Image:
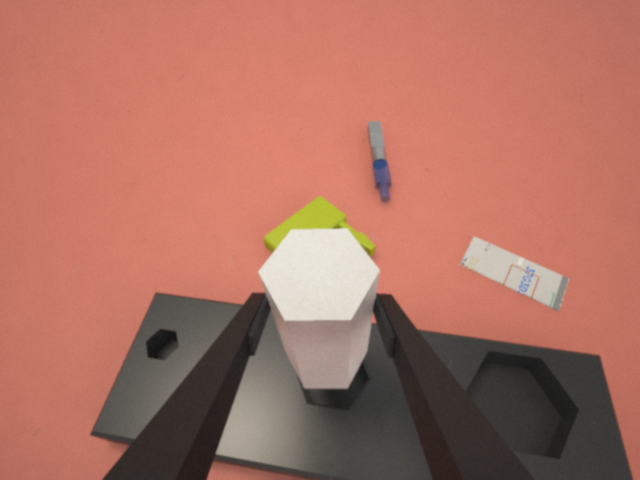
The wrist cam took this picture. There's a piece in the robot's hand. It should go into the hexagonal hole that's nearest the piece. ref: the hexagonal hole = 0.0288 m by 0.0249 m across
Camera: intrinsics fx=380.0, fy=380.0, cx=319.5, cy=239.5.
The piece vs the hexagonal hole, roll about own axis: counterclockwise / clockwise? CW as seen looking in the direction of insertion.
Counterclockwise
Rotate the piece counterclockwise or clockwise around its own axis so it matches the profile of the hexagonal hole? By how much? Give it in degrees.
Clockwise, 8.6 degrees
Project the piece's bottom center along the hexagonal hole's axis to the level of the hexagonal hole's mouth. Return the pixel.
[326, 369]
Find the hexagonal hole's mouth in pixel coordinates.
[332, 370]
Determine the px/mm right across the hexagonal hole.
2.6
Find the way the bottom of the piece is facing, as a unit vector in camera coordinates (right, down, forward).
[0.05, 0.59, 0.81]
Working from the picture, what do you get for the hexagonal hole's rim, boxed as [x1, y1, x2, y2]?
[297, 338, 367, 406]
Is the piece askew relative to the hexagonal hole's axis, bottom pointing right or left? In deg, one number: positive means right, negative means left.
1.4
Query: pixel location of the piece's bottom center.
[326, 351]
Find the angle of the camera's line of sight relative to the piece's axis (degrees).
19.5 degrees
